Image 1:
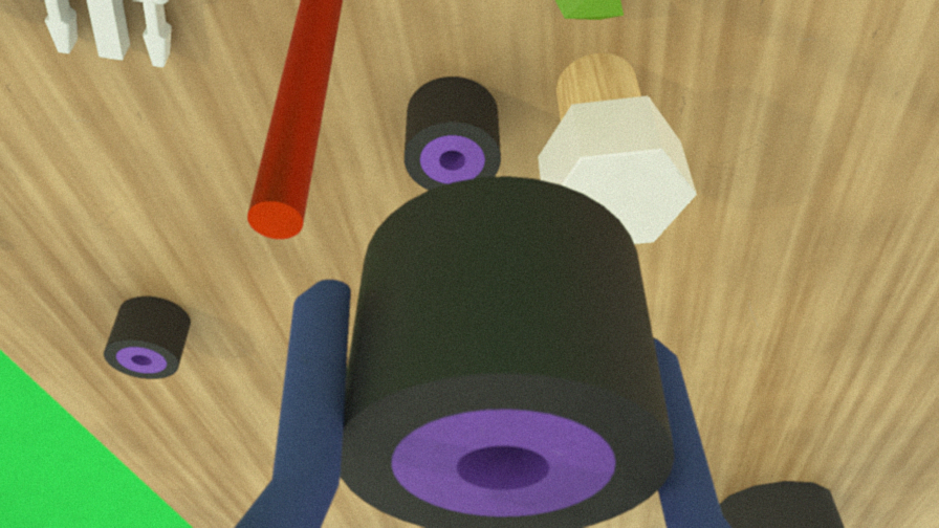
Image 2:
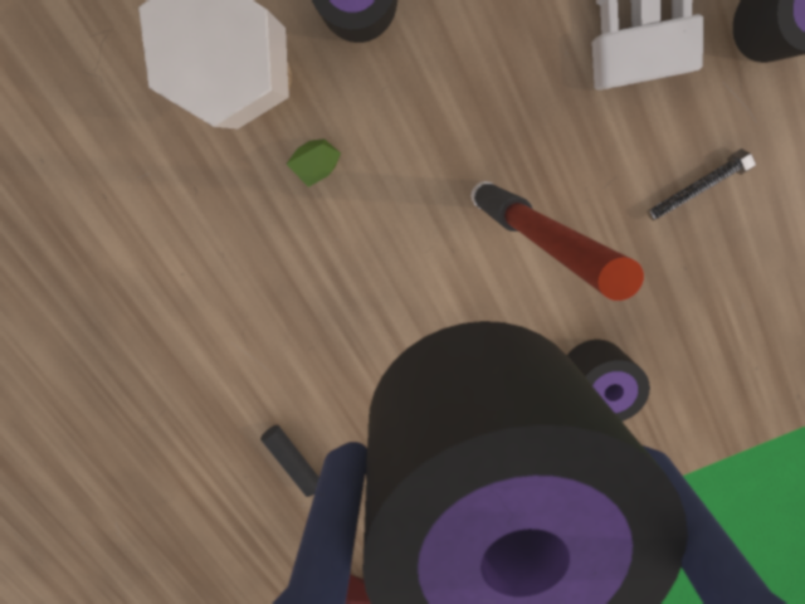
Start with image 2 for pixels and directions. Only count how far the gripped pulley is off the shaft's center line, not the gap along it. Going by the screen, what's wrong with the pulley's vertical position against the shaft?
It's low
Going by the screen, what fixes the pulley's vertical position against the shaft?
Bring it higher
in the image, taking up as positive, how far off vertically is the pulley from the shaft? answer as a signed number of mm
-14.6 mm
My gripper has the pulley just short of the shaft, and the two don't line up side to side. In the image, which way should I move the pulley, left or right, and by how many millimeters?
Right, 21.9 mm
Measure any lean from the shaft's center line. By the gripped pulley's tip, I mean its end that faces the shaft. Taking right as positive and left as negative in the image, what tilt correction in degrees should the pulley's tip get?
2.6°
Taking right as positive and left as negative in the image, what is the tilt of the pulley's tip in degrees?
-2.6°
